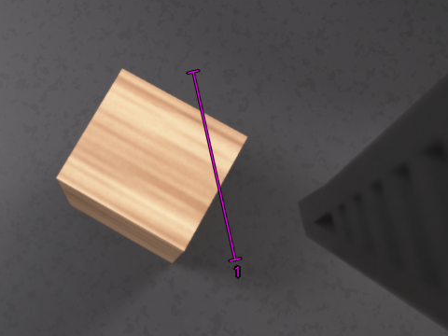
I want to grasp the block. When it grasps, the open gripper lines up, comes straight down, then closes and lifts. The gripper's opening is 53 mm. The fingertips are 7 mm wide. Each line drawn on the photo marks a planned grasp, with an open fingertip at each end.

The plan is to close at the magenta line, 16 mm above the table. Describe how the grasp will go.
It slips out as the fingers close.
